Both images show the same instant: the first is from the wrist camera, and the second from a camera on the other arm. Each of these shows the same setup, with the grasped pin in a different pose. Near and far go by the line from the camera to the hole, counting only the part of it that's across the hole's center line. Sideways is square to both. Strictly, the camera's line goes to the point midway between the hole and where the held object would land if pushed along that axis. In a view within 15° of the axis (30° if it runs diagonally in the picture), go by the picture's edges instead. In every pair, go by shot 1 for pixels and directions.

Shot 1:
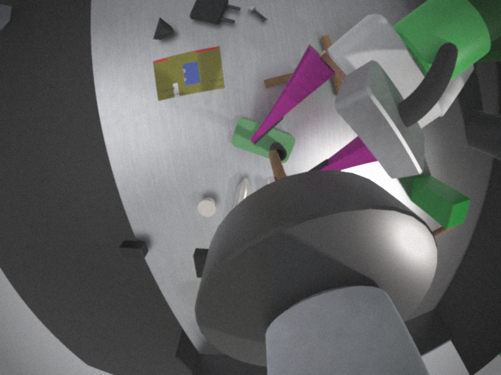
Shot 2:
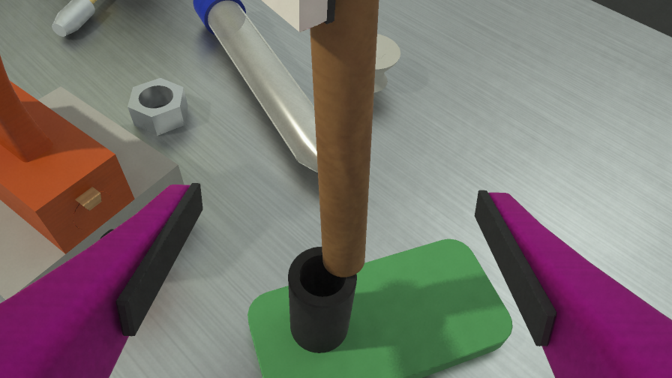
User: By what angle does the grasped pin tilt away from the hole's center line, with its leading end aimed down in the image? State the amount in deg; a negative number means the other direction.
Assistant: -5
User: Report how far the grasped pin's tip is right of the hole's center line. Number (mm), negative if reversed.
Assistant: -6.7
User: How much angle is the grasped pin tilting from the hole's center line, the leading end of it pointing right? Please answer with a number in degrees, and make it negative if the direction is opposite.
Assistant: 0
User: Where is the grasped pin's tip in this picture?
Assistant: (273, 154)
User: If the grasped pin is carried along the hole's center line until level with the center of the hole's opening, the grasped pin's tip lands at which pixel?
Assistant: (273, 154)
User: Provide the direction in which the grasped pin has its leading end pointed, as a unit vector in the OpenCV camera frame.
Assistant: [0.00, -0.47, 0.88]

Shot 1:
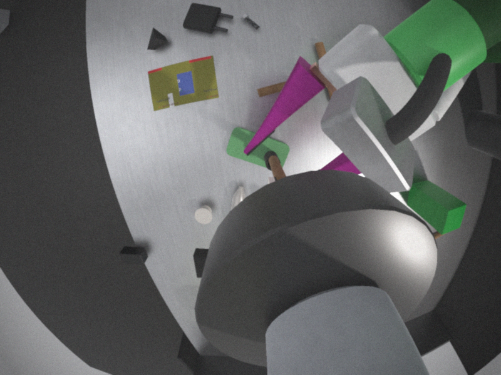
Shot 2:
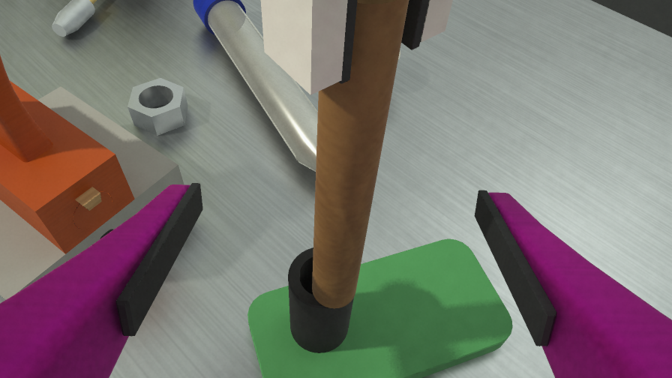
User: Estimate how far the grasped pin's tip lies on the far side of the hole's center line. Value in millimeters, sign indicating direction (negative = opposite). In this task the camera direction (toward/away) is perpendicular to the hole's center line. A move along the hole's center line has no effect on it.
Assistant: -4.1
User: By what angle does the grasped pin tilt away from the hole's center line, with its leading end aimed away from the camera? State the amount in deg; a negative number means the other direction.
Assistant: 0
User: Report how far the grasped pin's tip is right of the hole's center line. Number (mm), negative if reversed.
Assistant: +1.7
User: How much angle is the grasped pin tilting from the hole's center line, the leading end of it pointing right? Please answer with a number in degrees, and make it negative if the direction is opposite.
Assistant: 0
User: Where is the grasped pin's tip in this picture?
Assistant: (273, 160)
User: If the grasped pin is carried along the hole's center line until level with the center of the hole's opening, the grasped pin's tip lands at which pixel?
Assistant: (273, 159)
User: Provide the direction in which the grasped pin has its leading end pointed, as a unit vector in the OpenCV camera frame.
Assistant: [0.01, -0.38, 0.92]

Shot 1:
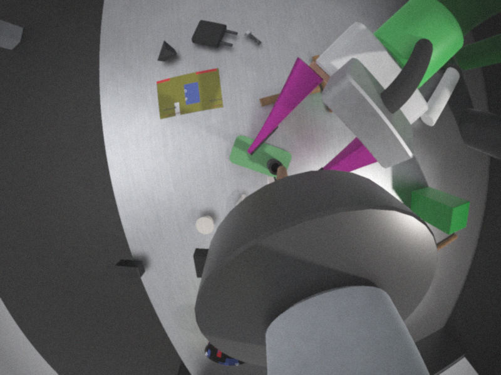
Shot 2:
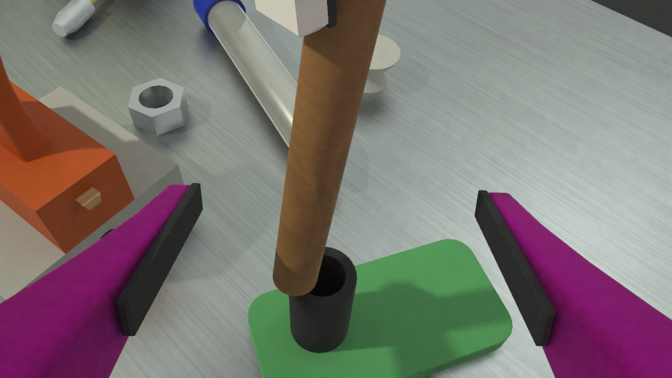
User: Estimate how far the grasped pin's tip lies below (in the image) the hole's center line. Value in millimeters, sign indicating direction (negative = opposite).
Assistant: +2.5
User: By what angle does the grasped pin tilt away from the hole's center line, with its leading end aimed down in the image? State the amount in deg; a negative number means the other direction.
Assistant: 0
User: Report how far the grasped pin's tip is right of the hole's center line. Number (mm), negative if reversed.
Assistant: +6.4
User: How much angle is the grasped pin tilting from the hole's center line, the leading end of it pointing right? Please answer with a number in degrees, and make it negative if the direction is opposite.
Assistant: +8
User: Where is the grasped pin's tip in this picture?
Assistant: (282, 170)
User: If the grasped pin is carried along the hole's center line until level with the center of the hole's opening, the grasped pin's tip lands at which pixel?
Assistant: (281, 170)
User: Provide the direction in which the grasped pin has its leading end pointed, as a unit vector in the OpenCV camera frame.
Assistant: [0.14, -0.22, 0.97]

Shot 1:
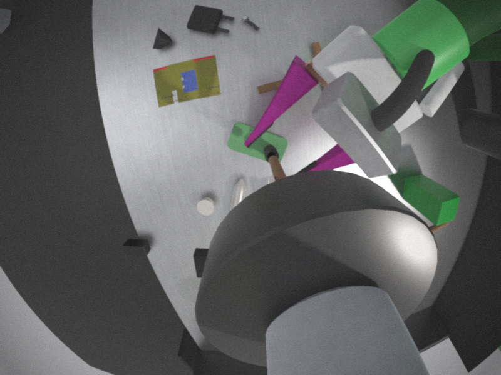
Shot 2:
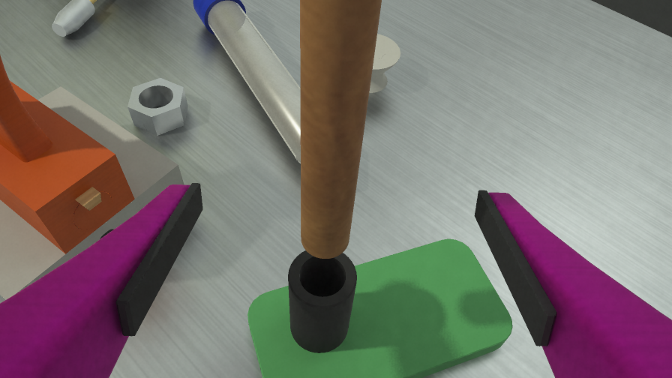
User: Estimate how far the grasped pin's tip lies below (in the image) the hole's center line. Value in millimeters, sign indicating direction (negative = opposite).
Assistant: 0.0
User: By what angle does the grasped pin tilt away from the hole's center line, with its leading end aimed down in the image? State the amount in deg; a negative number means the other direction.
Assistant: 0
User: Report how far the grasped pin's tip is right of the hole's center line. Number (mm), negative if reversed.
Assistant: 0.0
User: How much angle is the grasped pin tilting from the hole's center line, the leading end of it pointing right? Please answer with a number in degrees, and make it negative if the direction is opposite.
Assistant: 0
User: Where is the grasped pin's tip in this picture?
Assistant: (273, 160)
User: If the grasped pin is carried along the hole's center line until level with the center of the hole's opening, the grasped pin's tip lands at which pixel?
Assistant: (271, 156)
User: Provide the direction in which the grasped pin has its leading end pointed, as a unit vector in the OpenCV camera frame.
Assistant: [0.01, -0.38, 0.92]
